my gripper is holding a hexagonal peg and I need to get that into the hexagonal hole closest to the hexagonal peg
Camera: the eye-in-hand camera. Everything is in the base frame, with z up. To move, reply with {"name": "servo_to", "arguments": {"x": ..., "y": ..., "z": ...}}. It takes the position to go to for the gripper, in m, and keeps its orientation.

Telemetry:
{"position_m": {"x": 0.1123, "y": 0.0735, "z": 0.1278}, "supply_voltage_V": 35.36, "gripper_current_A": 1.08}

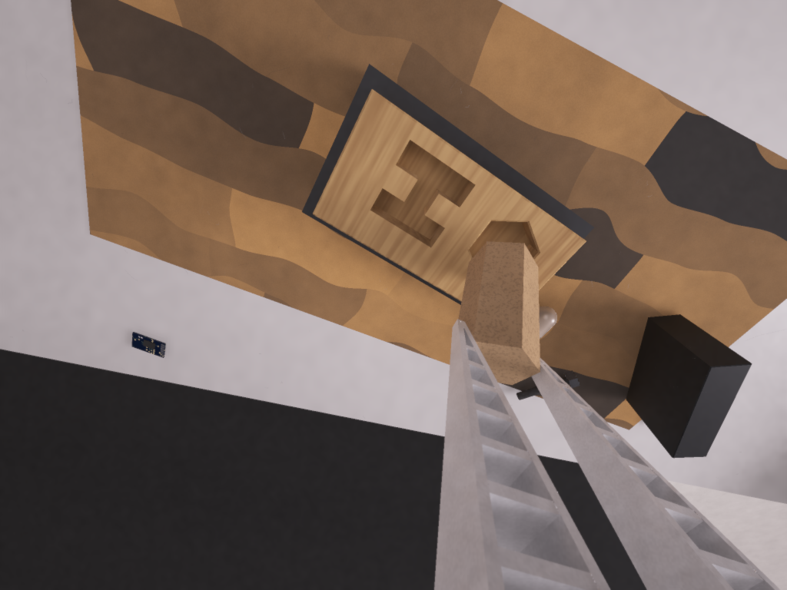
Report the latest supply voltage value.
35.36 V
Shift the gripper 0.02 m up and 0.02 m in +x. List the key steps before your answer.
Now at {"x": 0.1123, "y": 0.0735, "z": 0.1278}
Move by {"x": 0.0200, "y": 0.0000, "z": 0.0200}
x: 0.1123 + 0.0200 = 0.1323
y: 0.0735 + 0.0000 = 0.0735
z: 0.1278 + 0.0200 = 0.1478
Answer: {"name": "servo_to", "arguments": {"x": 0.1323, "y": 0.0735, "z": 0.1478}}
